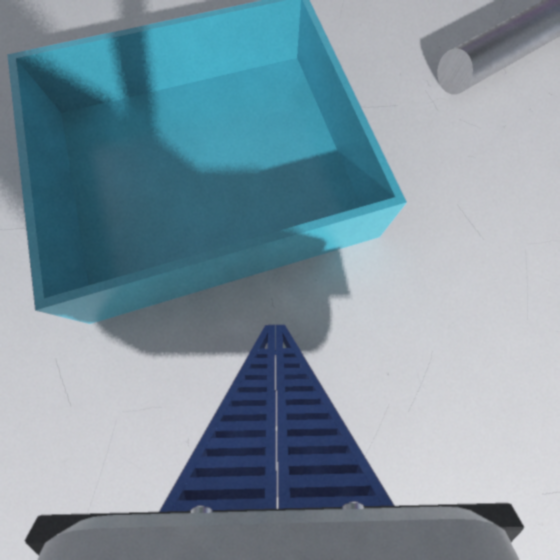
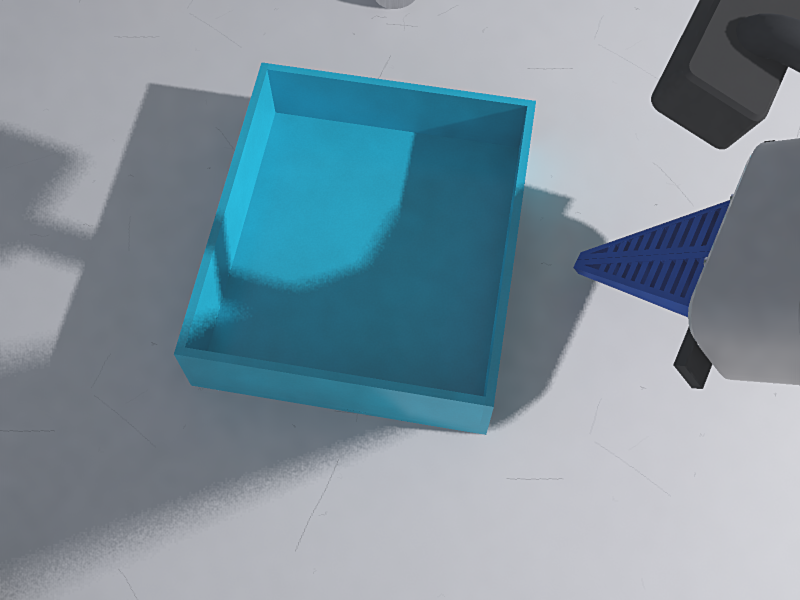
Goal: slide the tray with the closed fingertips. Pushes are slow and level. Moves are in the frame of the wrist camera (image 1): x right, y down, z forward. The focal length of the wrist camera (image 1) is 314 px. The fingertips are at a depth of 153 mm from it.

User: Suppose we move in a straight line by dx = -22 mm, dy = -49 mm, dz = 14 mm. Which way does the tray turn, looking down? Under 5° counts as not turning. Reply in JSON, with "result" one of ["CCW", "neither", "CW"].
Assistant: {"result": "neither"}

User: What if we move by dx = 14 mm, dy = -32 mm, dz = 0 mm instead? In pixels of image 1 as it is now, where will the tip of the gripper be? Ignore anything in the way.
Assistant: [304, 263]

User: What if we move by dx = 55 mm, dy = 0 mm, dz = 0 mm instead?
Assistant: [388, 328]
